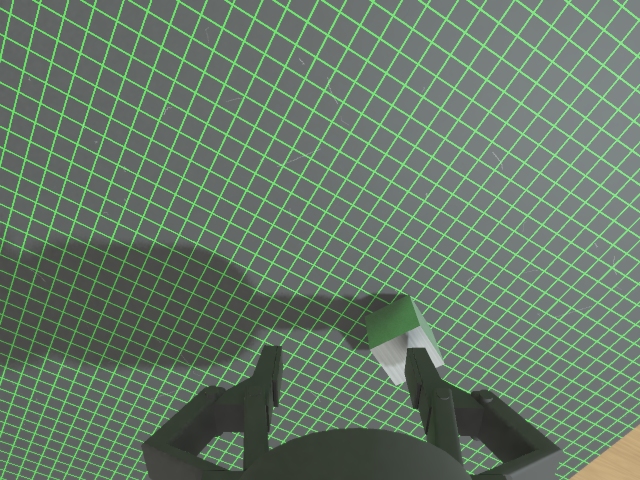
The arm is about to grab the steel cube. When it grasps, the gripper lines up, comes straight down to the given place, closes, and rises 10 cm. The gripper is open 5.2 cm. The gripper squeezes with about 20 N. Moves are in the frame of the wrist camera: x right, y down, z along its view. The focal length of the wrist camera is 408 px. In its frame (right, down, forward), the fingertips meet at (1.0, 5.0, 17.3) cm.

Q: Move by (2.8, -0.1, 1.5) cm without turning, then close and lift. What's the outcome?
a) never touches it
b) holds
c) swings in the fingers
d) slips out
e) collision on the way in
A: b

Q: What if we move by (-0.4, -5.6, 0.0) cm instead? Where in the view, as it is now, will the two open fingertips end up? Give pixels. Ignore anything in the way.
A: (272, 225) and (395, 226)

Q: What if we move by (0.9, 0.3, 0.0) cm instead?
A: (304, 364) and (427, 366)
